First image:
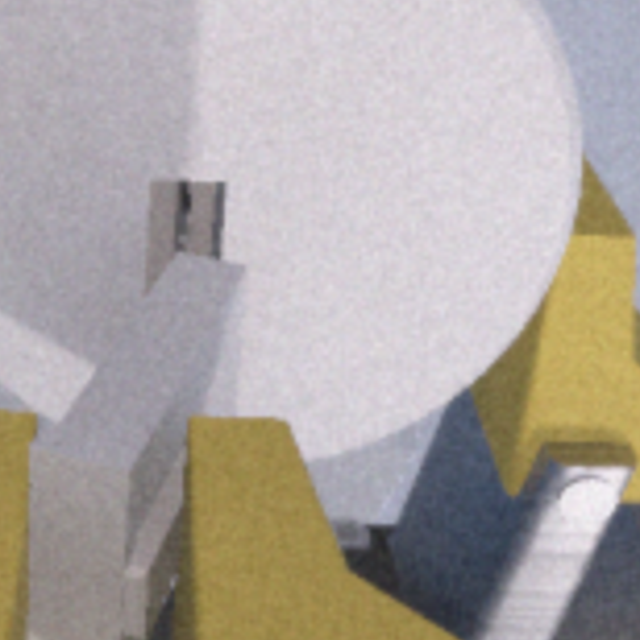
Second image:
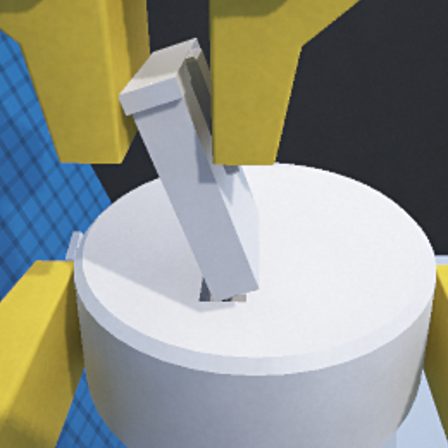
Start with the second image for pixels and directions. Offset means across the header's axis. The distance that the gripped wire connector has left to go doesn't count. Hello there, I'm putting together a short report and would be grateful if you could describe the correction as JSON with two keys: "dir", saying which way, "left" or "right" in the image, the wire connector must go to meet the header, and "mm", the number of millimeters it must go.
{"dir": "left", "mm": 1.7}

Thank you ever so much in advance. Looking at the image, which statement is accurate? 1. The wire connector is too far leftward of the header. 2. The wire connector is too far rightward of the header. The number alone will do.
2

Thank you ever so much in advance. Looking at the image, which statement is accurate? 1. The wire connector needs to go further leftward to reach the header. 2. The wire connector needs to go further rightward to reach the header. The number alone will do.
1

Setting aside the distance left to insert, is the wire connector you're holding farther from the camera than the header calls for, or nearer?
Nearer

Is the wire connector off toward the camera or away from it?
toward

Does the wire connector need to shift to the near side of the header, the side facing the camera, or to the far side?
far

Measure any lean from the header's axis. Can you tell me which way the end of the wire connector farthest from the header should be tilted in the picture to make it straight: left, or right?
Right

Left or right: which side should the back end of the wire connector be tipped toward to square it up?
Right

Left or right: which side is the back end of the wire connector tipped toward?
Left
